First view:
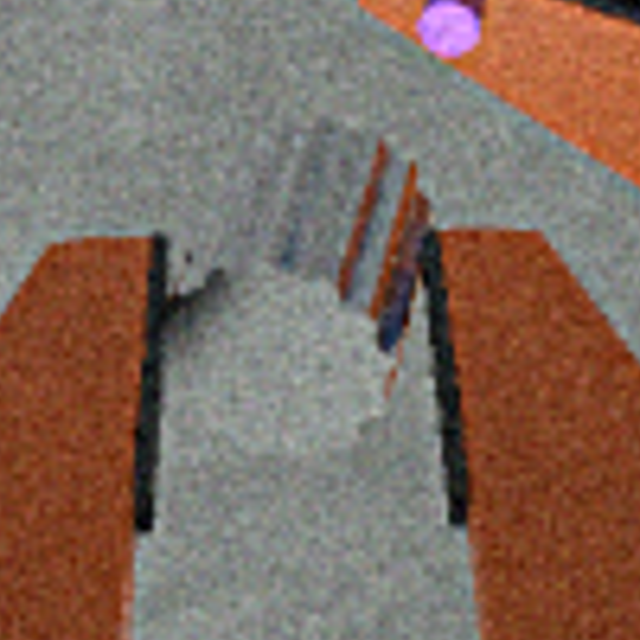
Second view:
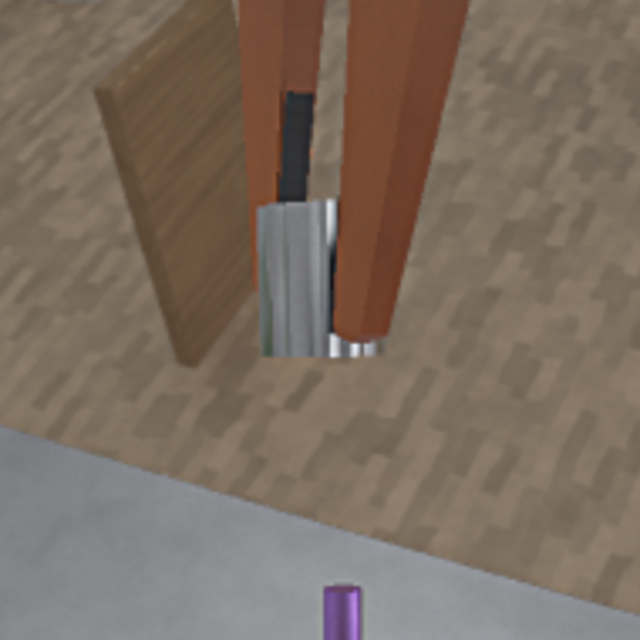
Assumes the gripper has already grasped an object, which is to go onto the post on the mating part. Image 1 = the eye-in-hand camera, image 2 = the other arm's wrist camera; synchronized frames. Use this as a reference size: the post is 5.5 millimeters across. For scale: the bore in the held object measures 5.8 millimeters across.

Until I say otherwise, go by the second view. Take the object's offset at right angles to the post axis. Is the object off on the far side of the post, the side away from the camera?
Yes
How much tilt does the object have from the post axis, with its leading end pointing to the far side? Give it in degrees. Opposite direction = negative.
0.1
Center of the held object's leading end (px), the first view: (324, 210)
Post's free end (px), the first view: (448, 29)
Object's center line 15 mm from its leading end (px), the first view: (288, 316)
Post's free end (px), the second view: (343, 588)
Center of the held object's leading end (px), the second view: (322, 356)
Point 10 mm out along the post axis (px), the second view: (343, 518)
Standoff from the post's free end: 32 mm
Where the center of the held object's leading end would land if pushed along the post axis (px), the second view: (323, 581)
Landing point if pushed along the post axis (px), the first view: (384, 28)
